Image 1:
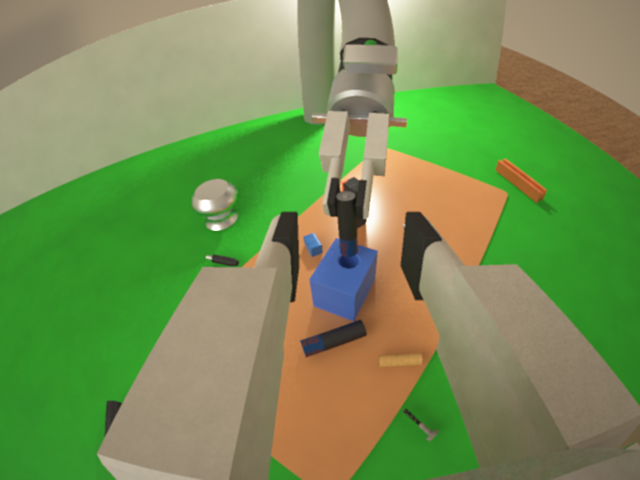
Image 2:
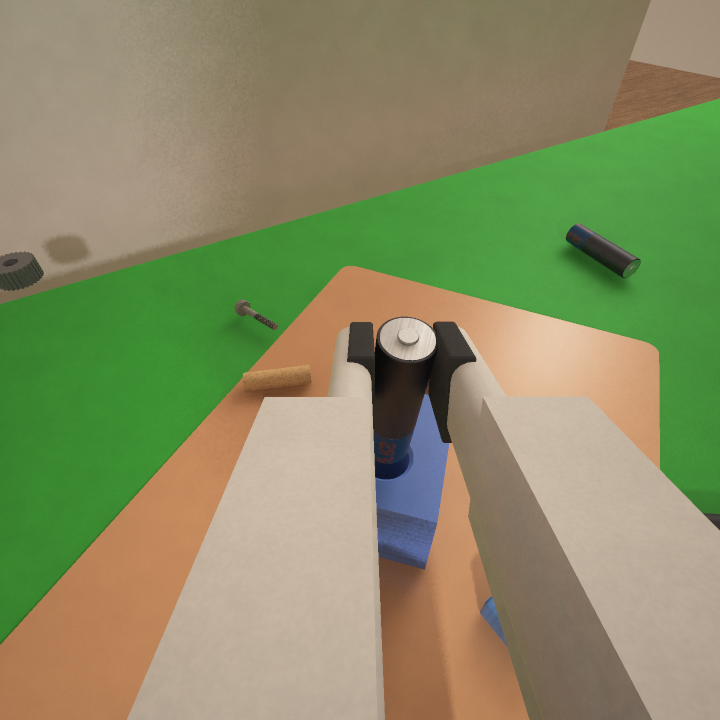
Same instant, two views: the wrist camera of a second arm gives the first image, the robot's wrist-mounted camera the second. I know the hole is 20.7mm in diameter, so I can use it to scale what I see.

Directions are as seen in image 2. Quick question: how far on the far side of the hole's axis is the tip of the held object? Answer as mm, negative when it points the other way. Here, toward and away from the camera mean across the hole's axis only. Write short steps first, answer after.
Image 2: leading end at (386, 443), hole at (385, 455)
Image 1: leading end at (349, 251), hole at (348, 259)
Let g be the gap along the axis, d the offset away from image 2's camera, and s the offset to the right in image 2
s ≈ 0.1 mm
In image 2 it looks 5.0 mm out along the axis: 0.54 g + 0.84 d = 5.0
In image 1 it looks 8.5 mm out along the axis: 0.66 g - 0.73 d + 0.18 s = 8.5
Solving: g = 11.4 mm, d = -1.3 mm
Answer: -1.3

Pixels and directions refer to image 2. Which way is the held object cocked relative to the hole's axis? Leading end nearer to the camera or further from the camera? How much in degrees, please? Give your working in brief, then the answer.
If it were straight, the held object would be seen about 34° from end-on
It's seen about 28° from end-on
Its tail end leans 34 - 28 = 6° nearer to the camera, so its leading end points further from the camera
Answer: further, 6°

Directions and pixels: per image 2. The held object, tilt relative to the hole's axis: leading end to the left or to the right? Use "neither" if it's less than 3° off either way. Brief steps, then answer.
Leading end at (386, 443)
50 mm back along its center line: (401, 369)
If it were straight, that would be at (392, 356)
The difference has a component of 10.0 px to the right
At about 3.11 px/mm, that's 10.0 / 3.11 = 3.2 mm
Its tail end leans asin(3.2 / 50) = 4° that way, so its leading end points to the left
Answer: left

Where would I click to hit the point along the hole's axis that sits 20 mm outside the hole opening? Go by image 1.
(348, 246)

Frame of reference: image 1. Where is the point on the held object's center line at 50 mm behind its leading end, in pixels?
(346, 209)

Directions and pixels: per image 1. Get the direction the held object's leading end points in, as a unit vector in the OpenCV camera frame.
[0.10, 0.78, 0.62]

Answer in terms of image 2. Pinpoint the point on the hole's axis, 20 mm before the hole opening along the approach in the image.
(387, 428)

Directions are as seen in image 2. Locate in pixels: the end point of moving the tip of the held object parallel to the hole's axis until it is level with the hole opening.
(385, 458)

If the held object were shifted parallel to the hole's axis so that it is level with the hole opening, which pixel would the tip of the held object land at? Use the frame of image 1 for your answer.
(349, 258)

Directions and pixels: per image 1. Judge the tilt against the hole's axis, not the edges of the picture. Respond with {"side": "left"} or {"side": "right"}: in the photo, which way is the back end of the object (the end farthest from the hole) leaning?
{"side": "left"}

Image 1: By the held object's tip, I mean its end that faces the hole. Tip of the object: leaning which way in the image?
Right

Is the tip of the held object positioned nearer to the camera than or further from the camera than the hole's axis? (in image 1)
further
